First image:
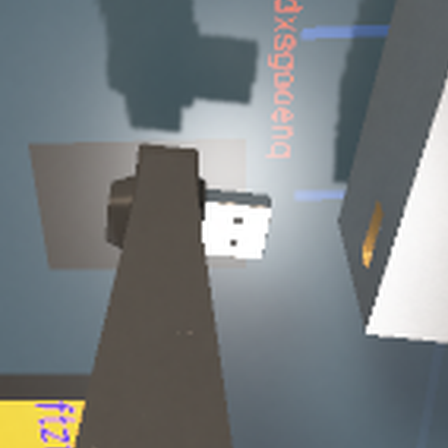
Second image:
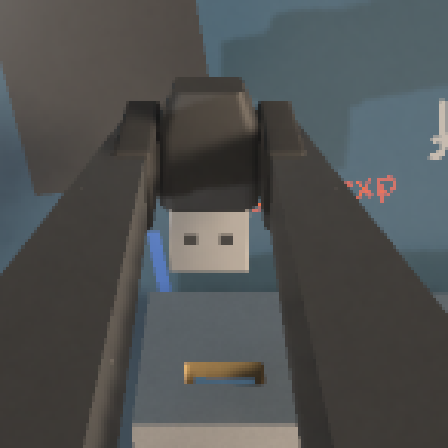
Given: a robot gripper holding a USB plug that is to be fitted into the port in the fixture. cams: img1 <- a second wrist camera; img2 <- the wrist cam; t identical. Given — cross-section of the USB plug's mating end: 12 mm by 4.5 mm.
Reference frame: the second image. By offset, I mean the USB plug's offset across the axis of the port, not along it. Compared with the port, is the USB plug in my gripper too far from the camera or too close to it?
It's too far from the camera.
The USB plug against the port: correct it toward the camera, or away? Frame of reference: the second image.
toward the camera
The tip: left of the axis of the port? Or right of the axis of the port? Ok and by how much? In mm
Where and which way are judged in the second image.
3 mm left
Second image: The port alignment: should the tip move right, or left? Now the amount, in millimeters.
3 mm right
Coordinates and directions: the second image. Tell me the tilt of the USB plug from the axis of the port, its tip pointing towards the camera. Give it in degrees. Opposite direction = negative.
0
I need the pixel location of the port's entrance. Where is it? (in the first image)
(372, 234)
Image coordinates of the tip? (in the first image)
(265, 227)
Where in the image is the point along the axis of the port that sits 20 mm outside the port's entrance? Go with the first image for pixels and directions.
(261, 222)
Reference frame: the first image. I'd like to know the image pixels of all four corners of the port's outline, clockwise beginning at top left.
(377, 198), (383, 214), (366, 270), (361, 252)
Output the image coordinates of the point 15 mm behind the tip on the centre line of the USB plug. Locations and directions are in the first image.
(185, 219)
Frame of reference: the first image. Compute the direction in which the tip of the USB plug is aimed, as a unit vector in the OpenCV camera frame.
[0.99, 0.10, -0.03]
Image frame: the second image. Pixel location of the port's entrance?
(225, 373)
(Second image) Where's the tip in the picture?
(208, 264)
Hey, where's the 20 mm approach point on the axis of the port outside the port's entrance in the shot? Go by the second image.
(226, 265)
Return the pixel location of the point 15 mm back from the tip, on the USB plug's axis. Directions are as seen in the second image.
(208, 177)
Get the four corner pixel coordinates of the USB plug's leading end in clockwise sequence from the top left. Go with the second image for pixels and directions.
(170, 257), (246, 257), (248, 273), (169, 273)
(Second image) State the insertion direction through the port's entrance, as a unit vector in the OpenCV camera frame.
[0.00, 0.94, 0.35]
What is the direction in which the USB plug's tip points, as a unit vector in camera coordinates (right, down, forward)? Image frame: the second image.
[0.00, 0.94, 0.35]
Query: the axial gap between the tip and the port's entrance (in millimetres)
19
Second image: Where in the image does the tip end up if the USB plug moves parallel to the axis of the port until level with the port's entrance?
(208, 363)
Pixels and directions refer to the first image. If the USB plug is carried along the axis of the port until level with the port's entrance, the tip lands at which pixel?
(366, 238)
